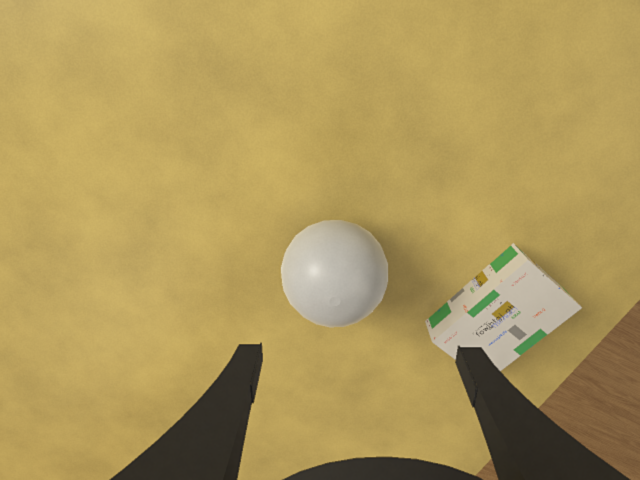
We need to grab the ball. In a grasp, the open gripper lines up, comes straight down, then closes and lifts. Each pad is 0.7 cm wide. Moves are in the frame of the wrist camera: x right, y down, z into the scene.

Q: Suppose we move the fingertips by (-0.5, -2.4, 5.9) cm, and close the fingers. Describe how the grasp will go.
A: The fingers miss it, and close on air.

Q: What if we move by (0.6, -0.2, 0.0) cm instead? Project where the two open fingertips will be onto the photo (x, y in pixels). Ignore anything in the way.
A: (281, 344) and (474, 347)

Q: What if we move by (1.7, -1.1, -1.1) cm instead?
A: (314, 323) and (524, 326)

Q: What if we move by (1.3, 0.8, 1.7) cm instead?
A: (303, 362) and (477, 364)

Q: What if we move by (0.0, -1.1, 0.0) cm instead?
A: (262, 319) and (456, 321)
